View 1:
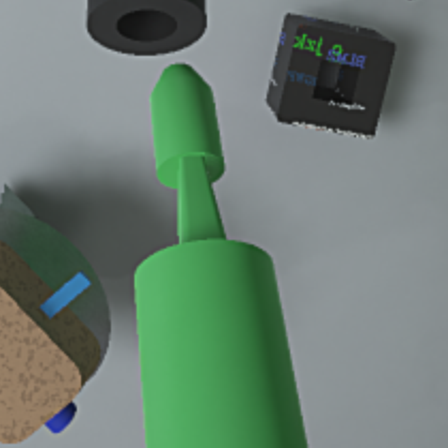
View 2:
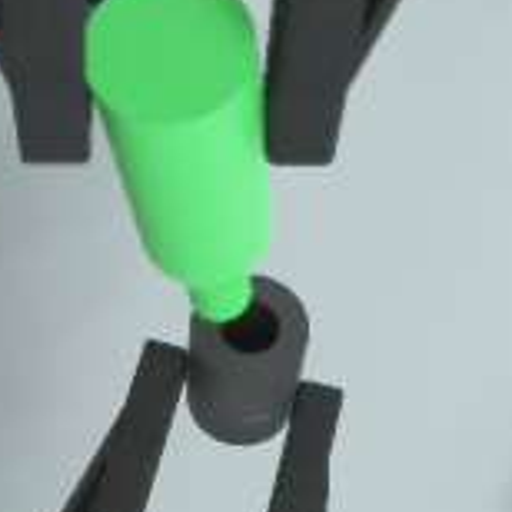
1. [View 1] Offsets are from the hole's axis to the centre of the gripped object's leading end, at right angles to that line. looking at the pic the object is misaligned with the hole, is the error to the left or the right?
to the right

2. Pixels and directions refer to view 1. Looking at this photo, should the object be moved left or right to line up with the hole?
It should be moved left.

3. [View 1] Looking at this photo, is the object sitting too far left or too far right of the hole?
It's sitting too far right.

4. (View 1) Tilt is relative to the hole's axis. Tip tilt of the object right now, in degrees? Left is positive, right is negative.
+4.0°

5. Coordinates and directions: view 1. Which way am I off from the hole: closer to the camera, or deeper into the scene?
Closer to the camera.

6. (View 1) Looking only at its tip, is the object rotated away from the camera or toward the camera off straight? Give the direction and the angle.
Away from the camera, 10.1°

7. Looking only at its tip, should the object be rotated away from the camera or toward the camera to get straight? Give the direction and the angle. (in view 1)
Toward the camera, 10.1°
